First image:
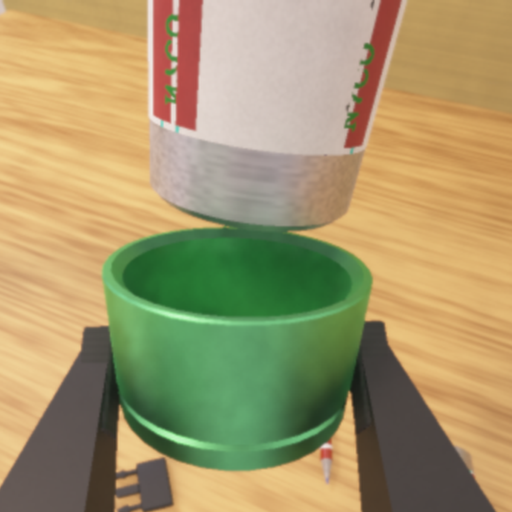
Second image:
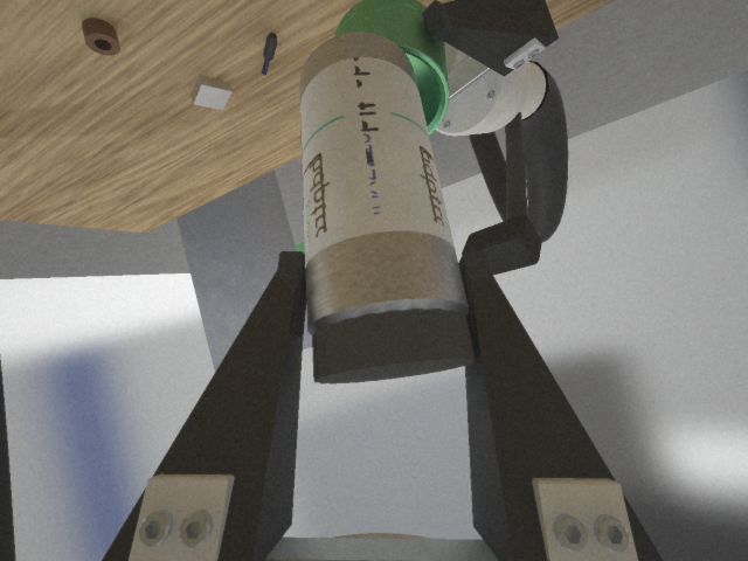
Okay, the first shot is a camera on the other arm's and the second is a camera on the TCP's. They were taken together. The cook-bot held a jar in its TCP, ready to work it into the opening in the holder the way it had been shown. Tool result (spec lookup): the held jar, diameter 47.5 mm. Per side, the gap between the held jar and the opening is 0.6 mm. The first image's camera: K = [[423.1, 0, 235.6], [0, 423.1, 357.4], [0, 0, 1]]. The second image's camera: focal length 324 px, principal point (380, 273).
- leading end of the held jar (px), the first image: (249, 197)
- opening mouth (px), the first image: (237, 261)
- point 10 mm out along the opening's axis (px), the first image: (239, 213)
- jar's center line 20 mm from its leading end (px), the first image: (262, 102)
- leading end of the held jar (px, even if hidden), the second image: (358, 90)
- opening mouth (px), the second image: (388, 106)
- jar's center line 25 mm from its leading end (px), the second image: (364, 135)
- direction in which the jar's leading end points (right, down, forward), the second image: [-0.12, -0.92, 0.37]
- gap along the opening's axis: 9.2 mm
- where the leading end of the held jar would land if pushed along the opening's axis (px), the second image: (358, 74)
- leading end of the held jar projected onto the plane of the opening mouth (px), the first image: (247, 235)

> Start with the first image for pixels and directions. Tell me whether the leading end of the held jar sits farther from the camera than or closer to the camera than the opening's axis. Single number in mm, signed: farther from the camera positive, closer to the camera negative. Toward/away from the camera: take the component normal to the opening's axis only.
20.2

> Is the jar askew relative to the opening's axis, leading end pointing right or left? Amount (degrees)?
5° left

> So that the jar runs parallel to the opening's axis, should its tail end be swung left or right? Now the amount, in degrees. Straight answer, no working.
5° left

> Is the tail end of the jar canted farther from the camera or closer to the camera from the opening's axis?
closer
